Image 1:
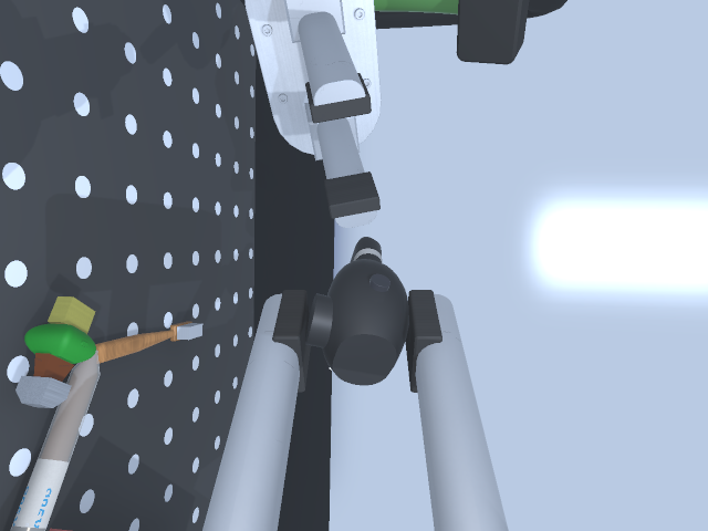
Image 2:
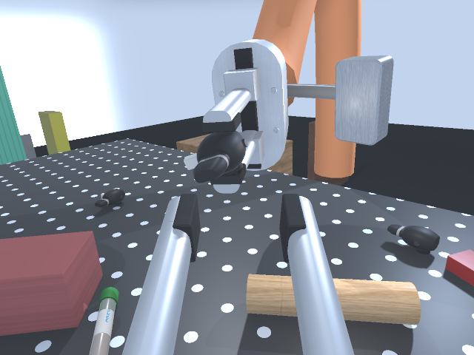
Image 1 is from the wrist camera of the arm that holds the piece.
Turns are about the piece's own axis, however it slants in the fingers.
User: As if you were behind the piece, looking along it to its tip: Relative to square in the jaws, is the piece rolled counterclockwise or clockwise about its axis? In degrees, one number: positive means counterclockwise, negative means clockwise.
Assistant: -16.4

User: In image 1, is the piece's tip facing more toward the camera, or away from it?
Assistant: Away

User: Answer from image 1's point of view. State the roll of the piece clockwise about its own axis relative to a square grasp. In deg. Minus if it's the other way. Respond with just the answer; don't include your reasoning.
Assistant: +16.4

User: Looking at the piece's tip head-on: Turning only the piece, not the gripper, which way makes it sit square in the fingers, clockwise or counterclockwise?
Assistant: Clockwise
